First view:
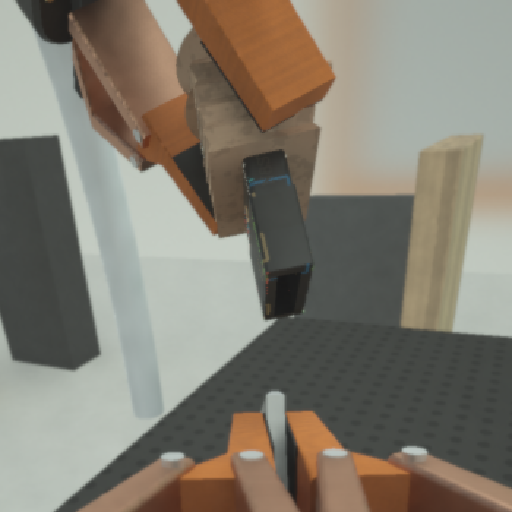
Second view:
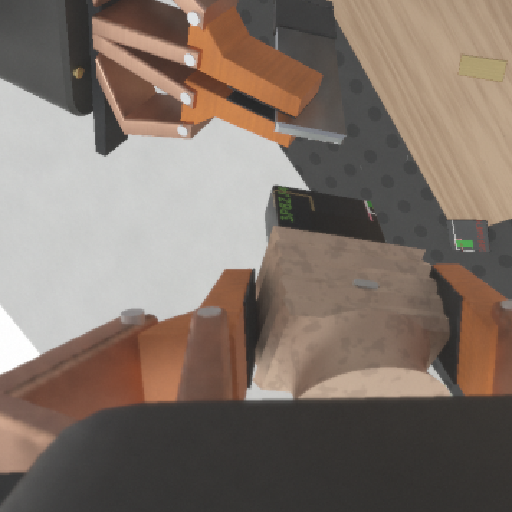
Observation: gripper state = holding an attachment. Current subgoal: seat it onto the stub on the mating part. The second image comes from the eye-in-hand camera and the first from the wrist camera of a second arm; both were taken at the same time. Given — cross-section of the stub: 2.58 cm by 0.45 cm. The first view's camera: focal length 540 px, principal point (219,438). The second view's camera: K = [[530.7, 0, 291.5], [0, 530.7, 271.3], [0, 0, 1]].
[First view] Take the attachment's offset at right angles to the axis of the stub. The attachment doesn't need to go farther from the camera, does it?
No, it doesn't.
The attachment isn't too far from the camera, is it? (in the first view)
Yes, it is.
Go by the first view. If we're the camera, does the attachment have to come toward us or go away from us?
toward us
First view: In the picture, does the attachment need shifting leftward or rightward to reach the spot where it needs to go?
It needs shifting leftward.
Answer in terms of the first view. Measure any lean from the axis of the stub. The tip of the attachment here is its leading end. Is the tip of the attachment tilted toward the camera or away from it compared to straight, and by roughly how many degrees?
Toward the camera, 2.0°
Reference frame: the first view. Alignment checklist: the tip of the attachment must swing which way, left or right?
left
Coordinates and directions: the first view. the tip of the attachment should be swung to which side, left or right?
left
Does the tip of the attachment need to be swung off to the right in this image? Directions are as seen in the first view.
No.
